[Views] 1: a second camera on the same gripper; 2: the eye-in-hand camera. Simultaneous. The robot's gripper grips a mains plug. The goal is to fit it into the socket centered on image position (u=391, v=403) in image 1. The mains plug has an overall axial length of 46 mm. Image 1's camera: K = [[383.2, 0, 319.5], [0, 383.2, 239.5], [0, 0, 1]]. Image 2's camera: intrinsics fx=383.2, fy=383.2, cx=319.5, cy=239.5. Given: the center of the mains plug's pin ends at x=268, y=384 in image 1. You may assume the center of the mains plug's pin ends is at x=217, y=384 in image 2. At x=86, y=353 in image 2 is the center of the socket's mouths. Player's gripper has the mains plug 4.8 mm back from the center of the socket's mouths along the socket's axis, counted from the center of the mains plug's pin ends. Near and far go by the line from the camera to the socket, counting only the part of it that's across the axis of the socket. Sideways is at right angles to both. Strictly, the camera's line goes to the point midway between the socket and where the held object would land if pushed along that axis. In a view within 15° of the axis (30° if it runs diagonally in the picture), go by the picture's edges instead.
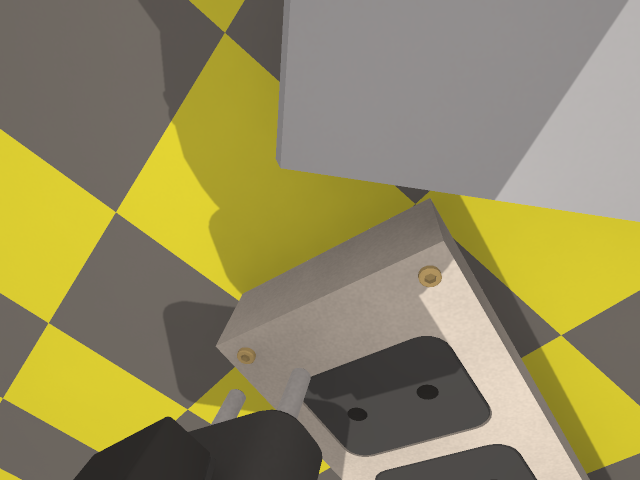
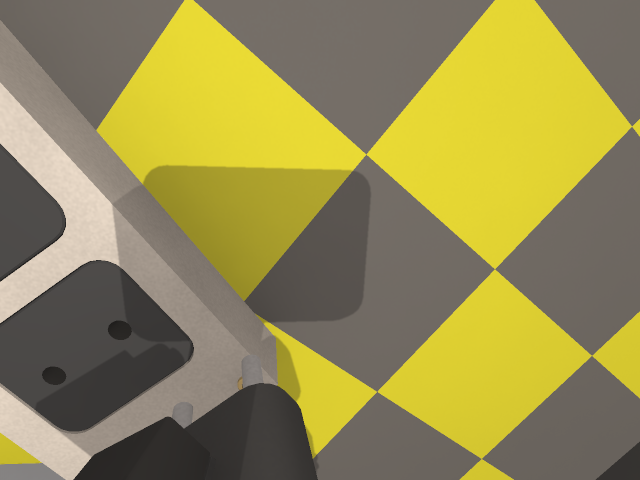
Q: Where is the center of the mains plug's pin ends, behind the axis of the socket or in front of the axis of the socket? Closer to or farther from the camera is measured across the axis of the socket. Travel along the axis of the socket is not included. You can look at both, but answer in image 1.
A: in front
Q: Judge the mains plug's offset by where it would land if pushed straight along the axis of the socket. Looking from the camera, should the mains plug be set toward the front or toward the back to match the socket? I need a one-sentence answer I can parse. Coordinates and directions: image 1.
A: It should be set toward the back.
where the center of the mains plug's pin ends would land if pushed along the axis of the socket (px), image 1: x=273, y=368
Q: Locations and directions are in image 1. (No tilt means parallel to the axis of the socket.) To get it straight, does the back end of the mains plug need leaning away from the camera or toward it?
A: Away from the camera
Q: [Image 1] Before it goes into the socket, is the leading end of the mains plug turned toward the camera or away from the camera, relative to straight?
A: away
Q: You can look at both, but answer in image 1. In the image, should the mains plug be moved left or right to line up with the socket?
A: Right
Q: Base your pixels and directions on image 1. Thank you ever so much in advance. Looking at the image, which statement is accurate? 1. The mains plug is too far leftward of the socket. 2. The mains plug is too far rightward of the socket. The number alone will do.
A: 1
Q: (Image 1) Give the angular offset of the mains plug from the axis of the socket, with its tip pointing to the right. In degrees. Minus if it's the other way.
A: +6
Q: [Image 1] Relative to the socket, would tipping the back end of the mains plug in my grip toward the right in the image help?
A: Yes
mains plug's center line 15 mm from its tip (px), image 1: x=242, y=442
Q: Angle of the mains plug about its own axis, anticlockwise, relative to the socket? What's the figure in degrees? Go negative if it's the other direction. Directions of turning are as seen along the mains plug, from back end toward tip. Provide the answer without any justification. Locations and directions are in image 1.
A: -1
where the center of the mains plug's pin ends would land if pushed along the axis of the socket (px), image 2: x=219, y=371
